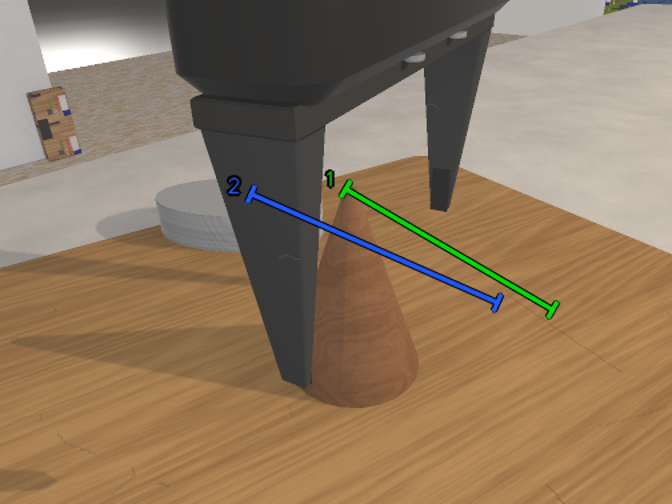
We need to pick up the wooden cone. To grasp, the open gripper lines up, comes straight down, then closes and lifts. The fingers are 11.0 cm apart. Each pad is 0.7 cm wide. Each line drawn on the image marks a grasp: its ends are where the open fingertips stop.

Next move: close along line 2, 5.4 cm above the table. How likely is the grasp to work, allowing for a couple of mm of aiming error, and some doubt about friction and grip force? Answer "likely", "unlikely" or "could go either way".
likely
